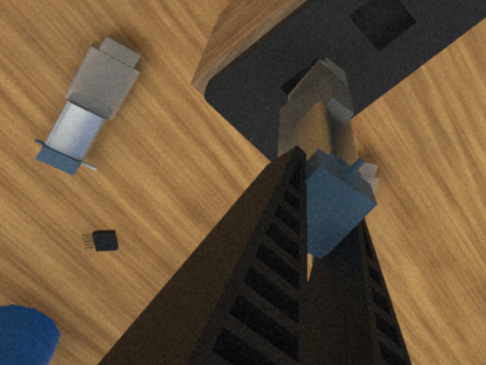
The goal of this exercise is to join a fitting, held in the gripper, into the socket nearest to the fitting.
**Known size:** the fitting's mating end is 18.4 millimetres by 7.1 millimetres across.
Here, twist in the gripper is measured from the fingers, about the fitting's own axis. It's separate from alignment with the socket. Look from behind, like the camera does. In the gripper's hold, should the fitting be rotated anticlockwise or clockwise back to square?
It should be rotated clockwise by 11 degrees.

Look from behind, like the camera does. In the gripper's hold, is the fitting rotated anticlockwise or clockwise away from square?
It's rotated anticlockwise by 11 degrees.

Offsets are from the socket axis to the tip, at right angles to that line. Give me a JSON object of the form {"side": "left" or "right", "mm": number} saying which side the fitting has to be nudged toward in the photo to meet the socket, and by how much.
{"side": "left", "mm": 1.9}

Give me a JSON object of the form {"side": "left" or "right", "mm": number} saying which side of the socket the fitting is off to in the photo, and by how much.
{"side": "right", "mm": 1.9}

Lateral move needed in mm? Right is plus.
-1.9 mm

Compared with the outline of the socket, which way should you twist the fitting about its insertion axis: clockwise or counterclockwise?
Twist it clockwise.

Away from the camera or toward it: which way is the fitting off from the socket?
toward
